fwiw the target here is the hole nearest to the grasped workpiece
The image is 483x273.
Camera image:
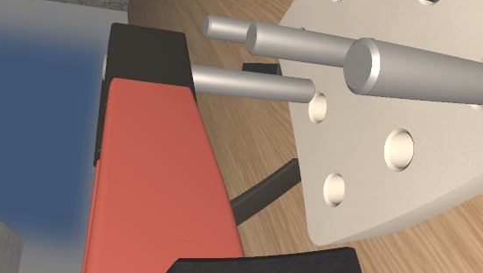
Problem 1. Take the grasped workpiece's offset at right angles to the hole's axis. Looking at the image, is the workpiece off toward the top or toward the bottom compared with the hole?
It's off toward the top of the image.

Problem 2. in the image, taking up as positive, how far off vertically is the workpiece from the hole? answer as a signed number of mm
+6 mm

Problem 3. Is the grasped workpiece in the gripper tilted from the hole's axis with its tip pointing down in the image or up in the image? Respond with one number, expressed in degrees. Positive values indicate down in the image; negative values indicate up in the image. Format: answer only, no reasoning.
0

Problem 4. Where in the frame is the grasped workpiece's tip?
(309, 91)

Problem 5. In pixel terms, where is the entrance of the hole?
(317, 107)

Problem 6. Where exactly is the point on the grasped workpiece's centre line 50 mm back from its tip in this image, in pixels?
(190, 77)

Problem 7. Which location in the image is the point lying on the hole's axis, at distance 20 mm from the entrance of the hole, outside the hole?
(274, 104)

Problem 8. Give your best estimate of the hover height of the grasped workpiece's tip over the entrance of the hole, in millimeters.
4 mm

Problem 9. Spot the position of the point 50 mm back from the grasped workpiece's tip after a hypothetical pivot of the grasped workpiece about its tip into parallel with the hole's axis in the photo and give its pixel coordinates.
(190, 77)

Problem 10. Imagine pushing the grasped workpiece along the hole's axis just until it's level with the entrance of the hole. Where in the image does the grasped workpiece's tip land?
(317, 92)
